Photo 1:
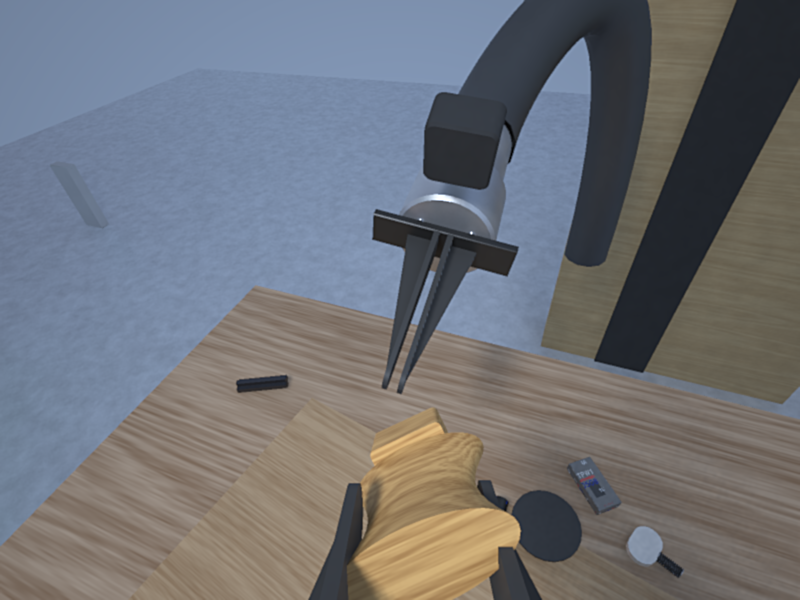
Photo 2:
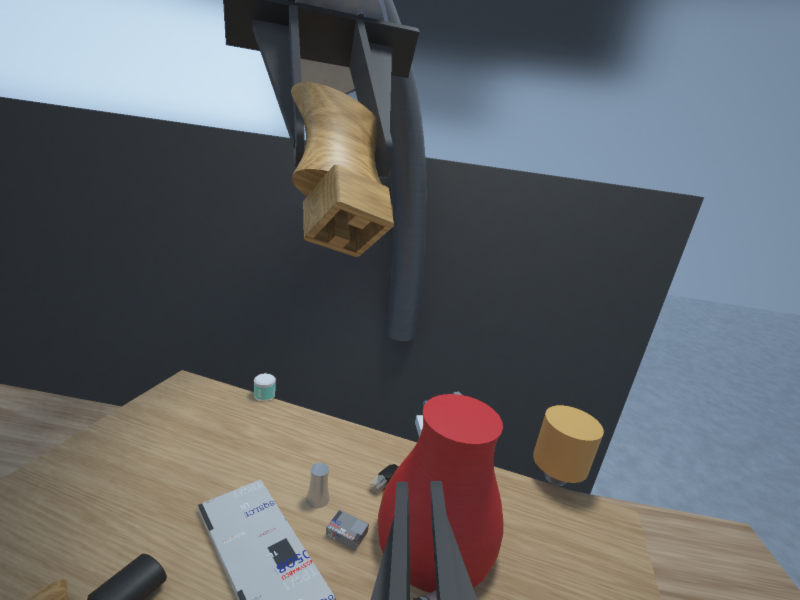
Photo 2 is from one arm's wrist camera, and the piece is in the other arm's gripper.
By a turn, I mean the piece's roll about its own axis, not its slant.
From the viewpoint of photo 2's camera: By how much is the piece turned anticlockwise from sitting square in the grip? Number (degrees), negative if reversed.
-24

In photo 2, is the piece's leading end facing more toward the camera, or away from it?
Toward
